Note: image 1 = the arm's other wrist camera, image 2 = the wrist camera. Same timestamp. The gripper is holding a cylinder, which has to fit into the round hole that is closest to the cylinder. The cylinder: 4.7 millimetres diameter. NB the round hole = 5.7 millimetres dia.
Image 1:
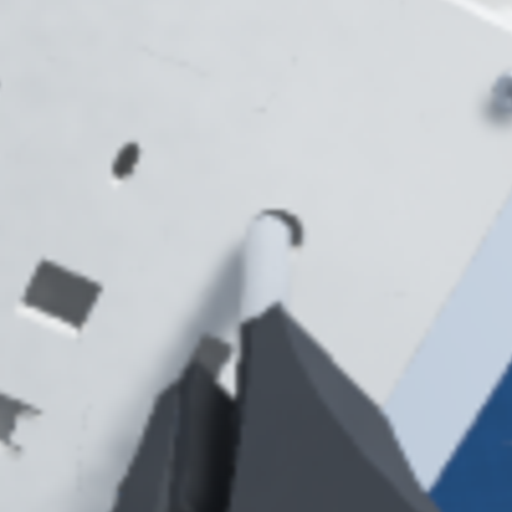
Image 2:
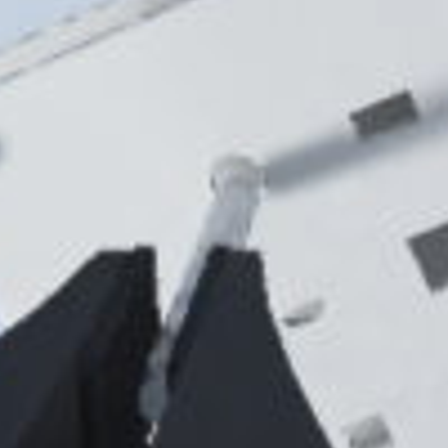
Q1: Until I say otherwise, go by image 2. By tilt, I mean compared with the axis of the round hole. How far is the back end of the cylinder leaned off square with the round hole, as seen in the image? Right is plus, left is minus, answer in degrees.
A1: -3°
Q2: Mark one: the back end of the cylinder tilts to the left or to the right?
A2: left
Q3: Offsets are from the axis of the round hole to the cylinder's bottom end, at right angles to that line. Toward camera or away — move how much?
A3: 1.1 mm toward the camera.
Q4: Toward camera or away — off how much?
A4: 1.1 mm away from the camera.
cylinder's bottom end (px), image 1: [267, 236]
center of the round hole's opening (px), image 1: [276, 235]
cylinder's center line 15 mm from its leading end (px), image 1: [265, 295]
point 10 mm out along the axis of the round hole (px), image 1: [270, 277]
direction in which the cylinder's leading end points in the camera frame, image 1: [-0.01, -0.46, 0.89]
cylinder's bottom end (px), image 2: [237, 196]
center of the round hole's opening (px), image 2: [238, 179]
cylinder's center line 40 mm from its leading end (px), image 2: [179, 356]
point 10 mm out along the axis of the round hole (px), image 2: [232, 212]
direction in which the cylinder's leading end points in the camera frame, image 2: [0.01, -0.40, 0.92]
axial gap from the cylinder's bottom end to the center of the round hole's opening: 2.0 mm
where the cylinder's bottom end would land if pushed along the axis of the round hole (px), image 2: [239, 190]
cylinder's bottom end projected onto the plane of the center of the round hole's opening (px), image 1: [268, 228]
